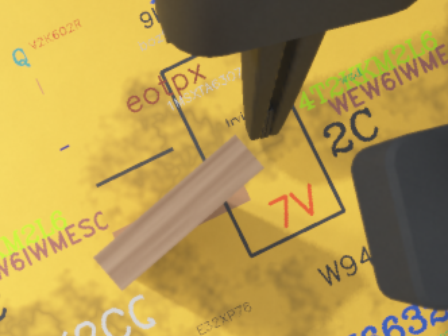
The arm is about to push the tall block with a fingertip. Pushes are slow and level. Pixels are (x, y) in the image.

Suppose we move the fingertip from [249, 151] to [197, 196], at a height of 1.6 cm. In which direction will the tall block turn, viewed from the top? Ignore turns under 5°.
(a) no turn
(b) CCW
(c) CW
a
